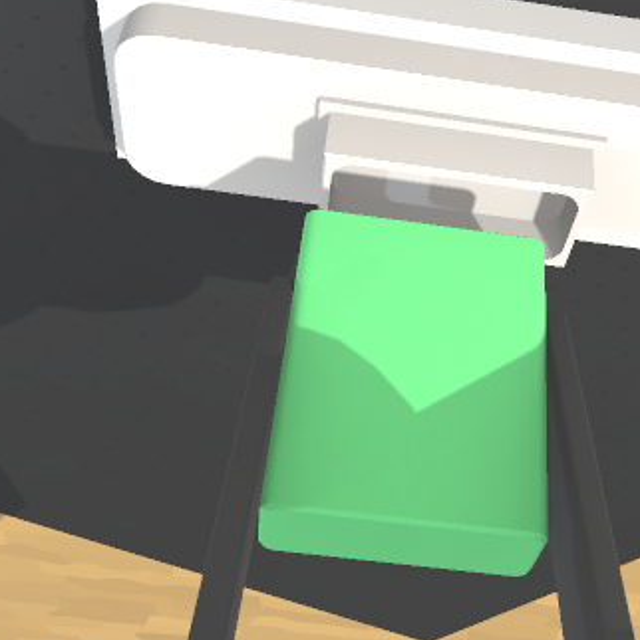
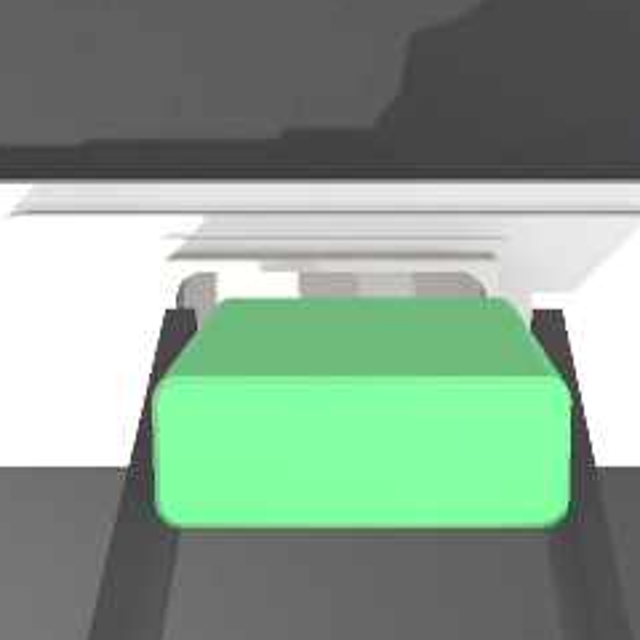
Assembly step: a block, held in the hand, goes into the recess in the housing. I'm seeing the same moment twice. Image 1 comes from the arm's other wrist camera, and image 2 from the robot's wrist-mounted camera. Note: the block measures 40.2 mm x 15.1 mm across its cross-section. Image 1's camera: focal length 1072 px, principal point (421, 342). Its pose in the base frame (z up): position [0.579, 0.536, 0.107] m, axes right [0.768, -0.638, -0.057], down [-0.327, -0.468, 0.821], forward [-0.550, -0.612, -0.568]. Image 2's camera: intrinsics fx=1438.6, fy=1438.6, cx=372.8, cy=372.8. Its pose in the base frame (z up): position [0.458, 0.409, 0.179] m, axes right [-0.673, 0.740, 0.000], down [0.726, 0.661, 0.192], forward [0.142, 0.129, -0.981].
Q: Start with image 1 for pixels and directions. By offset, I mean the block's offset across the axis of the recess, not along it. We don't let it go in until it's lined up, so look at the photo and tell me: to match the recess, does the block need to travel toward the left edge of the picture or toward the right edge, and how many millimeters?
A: Toward the right edge, 4.6 mm

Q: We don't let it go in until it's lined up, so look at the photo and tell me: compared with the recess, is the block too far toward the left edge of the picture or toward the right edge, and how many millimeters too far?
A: Toward the left edge, 4.6 mm

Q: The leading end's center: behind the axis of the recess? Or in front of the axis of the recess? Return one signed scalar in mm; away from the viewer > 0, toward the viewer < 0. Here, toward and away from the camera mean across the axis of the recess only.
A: -1.2

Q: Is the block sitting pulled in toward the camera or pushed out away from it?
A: Pulled in toward the camera, 1.2 mm.
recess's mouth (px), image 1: (450, 214)
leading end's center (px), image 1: (421, 249)
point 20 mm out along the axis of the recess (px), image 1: (445, 305)
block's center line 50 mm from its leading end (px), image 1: (402, 517)
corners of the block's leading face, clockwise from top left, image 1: (310, 207), (542, 239), (524, 288), (305, 260)
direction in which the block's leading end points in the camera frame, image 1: [0.06, -0.82, 0.57]
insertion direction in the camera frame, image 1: [0.06, -0.82, 0.57]
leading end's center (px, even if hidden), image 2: (364, 353)
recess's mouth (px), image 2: (331, 336)
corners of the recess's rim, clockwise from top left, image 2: (174, 271), (487, 271), (485, 399), (178, 399)
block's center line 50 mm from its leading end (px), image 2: (362, 443)
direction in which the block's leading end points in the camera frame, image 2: [0.00, -0.19, 0.98]
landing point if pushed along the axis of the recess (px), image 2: (365, 341)
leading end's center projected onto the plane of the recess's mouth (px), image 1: (424, 208)
